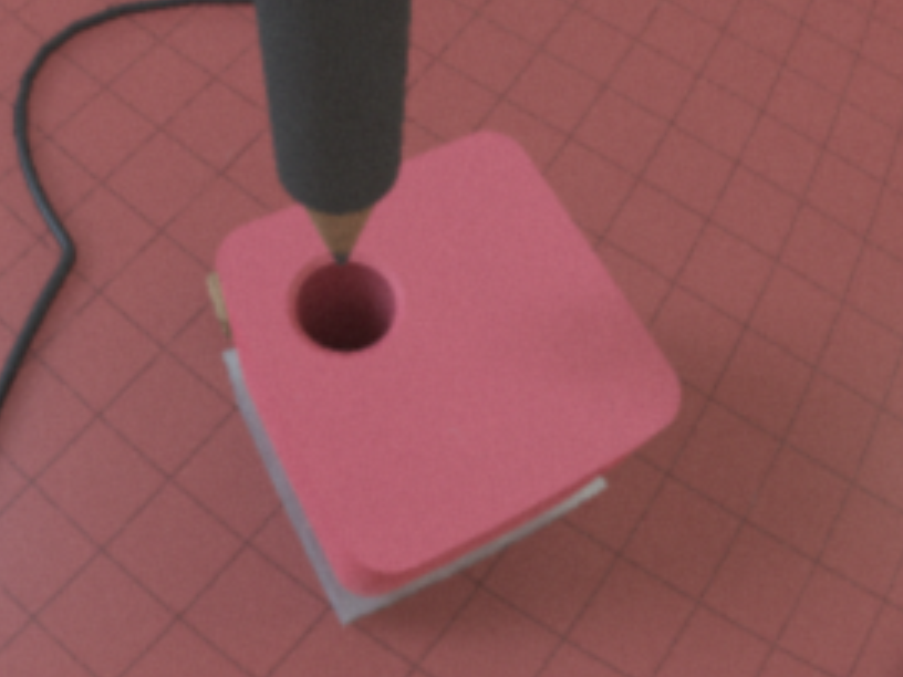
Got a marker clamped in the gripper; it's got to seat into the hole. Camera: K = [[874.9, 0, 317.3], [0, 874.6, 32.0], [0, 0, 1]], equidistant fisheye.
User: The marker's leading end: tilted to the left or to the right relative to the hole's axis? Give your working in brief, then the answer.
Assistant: Leading end at [341, 261]
30 mm back along its center line: [337, 136]
If it were straight, that would be at [347, 141]
The difference has a component of 9.8 px to the left
At about 9.18 px/mm, that's 9.8 / 9.18 = 1.1 mm
Its tail end leans asin(1.1 / 30) = 2° that way, so its leading end points to the right
Final answer: Right

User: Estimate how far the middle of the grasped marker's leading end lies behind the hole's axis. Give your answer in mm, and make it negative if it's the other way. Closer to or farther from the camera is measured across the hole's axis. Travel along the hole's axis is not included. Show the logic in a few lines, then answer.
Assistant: Leading end at [341, 261], hole at [346, 302]
Gap along the axis ≈ 23.9 mm
Pushed straight in, it lands at [338, 324]
Its miss has a component of 22.2 px toward the viewer
Scale that way ≈ 5.62 px/mm
Offset = 22.2 / 5.62 = 4.0 mm
Final answer: -4.0

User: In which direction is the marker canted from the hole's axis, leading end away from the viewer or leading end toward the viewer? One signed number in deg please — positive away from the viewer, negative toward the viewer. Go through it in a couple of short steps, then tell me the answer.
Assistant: If it were straight, the marker would be seen about 26° from end-on
It's seen about 27° from end-on
Its tail end leans 27 - 26 = 1° away from the viewer, so its leading end points toward the viewer
Final answer: -1
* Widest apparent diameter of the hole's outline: 102 px
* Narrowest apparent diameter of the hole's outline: 92 px
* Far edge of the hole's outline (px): [348, 257]
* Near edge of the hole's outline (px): [343, 349]
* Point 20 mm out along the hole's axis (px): [349, 248]
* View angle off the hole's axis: 23°
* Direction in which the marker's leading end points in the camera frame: [0.04, 0.67, 0.74]
